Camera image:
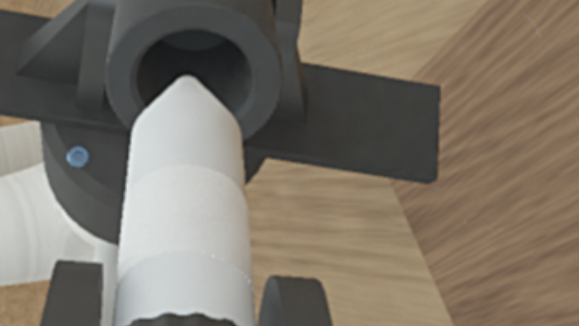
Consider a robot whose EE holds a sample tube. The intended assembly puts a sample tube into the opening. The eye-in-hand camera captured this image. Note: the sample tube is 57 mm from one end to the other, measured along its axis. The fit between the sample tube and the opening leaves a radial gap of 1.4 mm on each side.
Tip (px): (187, 87)
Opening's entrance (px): (194, 84)
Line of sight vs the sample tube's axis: 33°
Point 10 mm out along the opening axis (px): (194, 122)
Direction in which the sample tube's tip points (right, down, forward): [0.02, -0.61, 0.79]
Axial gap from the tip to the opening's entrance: 1 mm
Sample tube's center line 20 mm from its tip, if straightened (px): (186, 170)
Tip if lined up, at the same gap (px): (194, 87)
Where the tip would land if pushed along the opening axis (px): (187, 83)
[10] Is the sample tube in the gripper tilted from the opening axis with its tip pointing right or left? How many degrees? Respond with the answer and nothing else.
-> 0°
